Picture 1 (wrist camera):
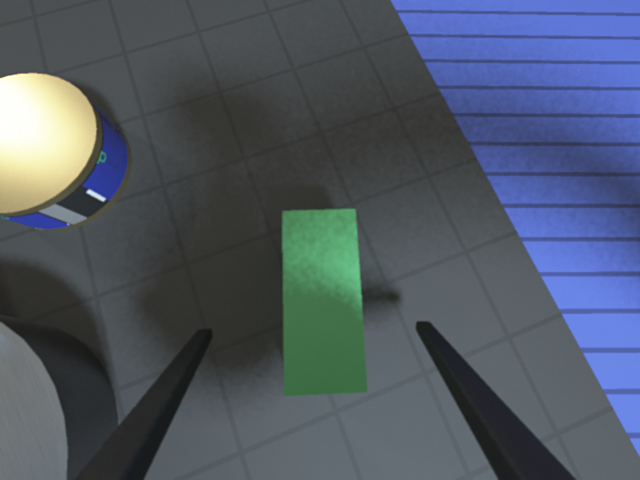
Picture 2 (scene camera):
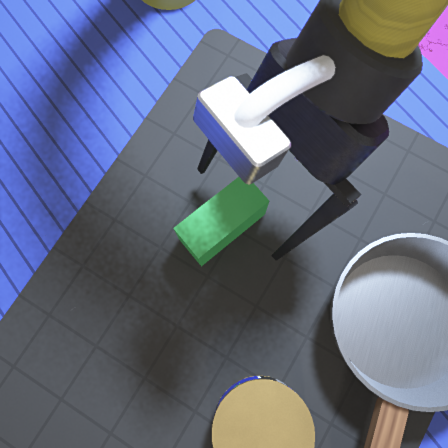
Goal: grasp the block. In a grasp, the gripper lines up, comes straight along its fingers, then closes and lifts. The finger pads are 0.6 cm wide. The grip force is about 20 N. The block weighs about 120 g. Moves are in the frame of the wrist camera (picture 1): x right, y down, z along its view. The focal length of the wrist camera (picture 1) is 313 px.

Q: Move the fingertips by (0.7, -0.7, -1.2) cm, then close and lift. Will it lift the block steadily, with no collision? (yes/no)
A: yes

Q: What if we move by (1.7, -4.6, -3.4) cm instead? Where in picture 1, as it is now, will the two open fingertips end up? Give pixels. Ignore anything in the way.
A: (227, 241) and (484, 233)
